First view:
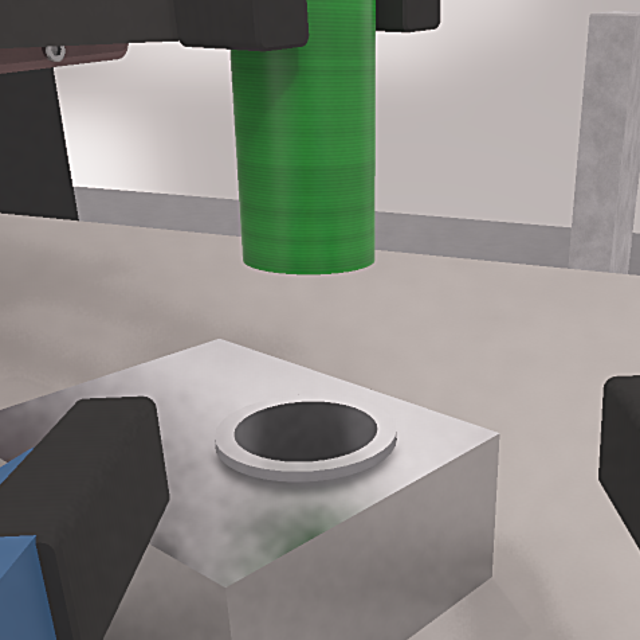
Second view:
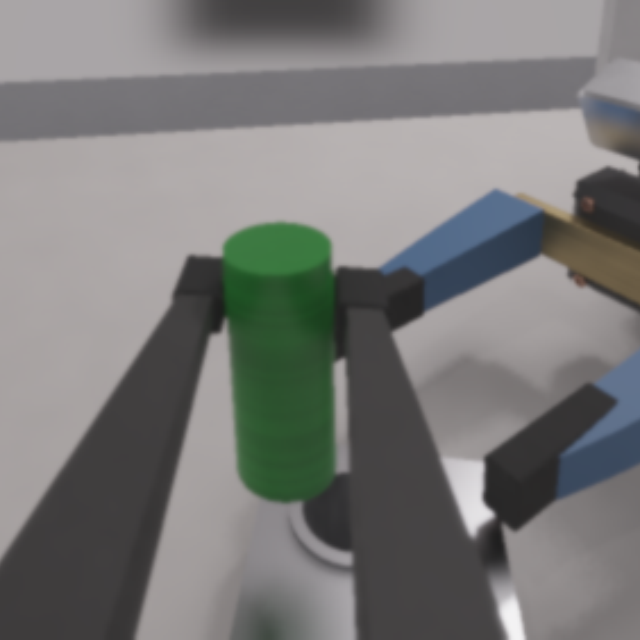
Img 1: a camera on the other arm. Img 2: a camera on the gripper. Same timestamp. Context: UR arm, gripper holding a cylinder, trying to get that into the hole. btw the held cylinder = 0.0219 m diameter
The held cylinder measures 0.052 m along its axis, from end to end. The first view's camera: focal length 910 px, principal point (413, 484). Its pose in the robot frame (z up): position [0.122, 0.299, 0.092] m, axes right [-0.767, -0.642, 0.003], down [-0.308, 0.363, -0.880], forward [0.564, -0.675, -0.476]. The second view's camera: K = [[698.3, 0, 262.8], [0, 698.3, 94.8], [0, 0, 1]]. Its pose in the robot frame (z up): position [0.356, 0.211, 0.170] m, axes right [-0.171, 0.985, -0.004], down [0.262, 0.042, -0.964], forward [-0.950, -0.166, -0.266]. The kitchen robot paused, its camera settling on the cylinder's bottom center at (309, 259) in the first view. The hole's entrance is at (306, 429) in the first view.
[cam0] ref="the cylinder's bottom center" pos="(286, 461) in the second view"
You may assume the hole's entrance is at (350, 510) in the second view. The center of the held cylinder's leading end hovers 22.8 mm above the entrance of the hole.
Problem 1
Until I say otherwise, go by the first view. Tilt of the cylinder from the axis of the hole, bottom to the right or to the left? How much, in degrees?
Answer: 1.2° left
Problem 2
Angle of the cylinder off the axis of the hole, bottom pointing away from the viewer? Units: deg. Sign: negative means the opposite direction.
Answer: -2.0
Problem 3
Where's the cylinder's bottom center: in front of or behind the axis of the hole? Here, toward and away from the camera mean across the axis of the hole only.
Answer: behind
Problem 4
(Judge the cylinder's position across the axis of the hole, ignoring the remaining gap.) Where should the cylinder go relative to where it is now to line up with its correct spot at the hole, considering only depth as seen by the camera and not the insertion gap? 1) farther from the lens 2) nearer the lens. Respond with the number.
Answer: 2
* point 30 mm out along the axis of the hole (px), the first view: (295, 241)
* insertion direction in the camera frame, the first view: [0.00, 0.88, 0.48]
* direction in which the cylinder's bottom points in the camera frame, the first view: [-0.02, 0.90, 0.44]
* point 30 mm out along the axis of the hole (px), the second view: (353, 403)
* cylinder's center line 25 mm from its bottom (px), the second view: (282, 362)
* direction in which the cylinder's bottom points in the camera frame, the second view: [0.04, 0.96, 0.27]
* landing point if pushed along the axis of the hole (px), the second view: (285, 544)
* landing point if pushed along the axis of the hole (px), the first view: (315, 386)
